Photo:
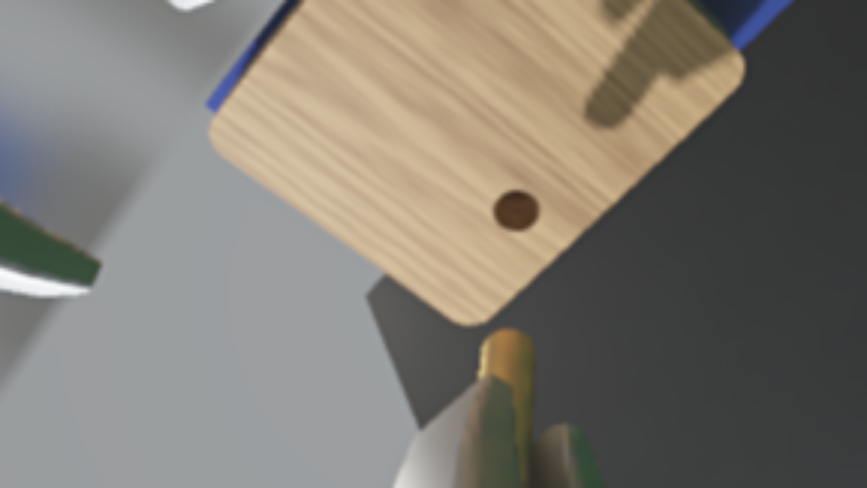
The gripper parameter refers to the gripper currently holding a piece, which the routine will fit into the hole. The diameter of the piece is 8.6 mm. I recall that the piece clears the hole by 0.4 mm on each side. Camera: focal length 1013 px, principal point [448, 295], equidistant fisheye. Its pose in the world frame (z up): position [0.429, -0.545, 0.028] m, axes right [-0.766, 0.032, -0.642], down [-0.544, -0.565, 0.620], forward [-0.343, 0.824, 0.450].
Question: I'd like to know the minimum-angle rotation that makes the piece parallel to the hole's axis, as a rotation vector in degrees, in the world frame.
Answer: [0, 0, -4]
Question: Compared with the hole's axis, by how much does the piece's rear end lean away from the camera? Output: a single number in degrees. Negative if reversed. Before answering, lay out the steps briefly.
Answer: If it were straight, the piece would be seen about 37° from end-on
It's seen about 35° from end-on
Its rear end leans 37 - 35 = 2° towards the camera, so its leading end points away from the camera
Final answer: -2
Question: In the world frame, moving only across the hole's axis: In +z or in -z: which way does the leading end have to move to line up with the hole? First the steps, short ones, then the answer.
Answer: Move right ≈ 1.8 mm, along [-0.73, -0.01, -0.68]
Move away from the camera ≈ -3.9 mm, along [-0.68, -0.01, 0.73]
z: 1.8 × -0.68 + -3.9 × 0.73 = -4.1 mm
Final answer: -z
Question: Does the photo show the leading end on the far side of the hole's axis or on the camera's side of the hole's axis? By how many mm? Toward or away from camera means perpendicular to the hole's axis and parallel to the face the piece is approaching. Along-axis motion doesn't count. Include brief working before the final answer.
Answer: Leading end at [509, 349], hole at [516, 211]
Gap along the axis ≈ 39.0 mm
Pushed straight in, it lands at [507, 228]
Its miss has a component of 17.5 px away from the camera
Scale that way ≈ 4.46 px/mm
Offset = 17.5 / 4.46 = 3.9 mm
Final answer: far side, 3.9 mm
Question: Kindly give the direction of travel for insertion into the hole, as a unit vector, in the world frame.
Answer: [-0.01, 1.00, 0.00]
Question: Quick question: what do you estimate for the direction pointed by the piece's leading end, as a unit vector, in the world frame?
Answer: [-0.07, 1.00, 0.00]
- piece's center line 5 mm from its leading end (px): [508, 367]
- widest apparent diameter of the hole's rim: 48 px
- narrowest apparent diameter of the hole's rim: 42 px
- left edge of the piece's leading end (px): [487, 349]
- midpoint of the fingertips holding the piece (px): [502, 432]
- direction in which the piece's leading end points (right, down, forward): [0.09, -0.53, 0.85]
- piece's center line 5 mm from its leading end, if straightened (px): [509, 368]
